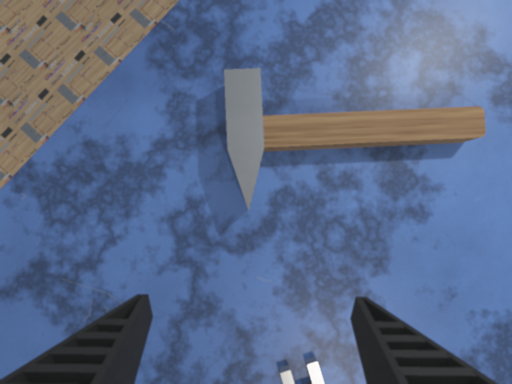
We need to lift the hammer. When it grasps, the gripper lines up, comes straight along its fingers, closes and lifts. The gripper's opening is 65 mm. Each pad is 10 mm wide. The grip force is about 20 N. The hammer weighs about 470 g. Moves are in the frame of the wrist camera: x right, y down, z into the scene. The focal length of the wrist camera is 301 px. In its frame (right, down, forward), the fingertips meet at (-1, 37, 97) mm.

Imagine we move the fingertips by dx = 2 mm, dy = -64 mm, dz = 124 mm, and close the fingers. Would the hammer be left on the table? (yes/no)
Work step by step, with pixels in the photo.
Open fingertips: (213, 154) and (301, 155)
Their height above the table: 20 mm
Way in: clear.
The fingers overlap it by 10 mm from their tips.
Width at the pads: 25 mm
Once gripped, the pads press on it about 10° from head-on.
Weight: about 470 g
Center of mass: (257, 129)
The pads can hold that.
Answer: no

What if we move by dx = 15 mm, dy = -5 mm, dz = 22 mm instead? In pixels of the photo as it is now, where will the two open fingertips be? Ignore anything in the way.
(209, 271) and (373, 272)
